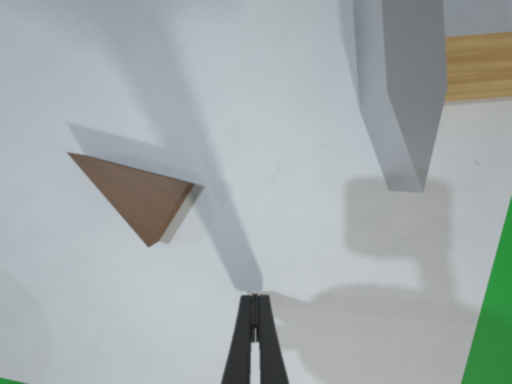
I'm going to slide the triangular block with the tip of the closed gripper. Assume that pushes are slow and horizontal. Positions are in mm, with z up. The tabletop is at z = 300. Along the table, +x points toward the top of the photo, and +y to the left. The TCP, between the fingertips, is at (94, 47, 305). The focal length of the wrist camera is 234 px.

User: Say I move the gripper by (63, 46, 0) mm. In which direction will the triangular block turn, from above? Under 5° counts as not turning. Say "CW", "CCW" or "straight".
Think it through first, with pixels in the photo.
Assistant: The push goes from (255, 300) to (168, 184).
In the photo, it goes mostly up.
The center of mass is at (140, 194).
The push's line passes right of the center of mass.
Pushing up, right of the center of mass, turns it counterclockwise.
Answer: CCW
